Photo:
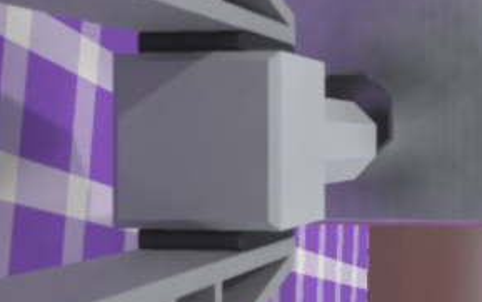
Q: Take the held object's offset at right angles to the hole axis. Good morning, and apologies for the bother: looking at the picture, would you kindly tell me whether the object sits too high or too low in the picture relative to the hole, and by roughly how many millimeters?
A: Too low, by 4 mm
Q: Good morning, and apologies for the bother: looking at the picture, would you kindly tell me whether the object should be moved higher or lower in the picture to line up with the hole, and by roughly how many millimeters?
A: Higher, by 4 mm
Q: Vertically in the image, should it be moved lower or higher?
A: Higher
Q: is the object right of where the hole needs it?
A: no
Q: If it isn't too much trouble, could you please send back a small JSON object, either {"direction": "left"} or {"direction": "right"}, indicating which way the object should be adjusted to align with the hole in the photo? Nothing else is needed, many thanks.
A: {"direction": "right"}
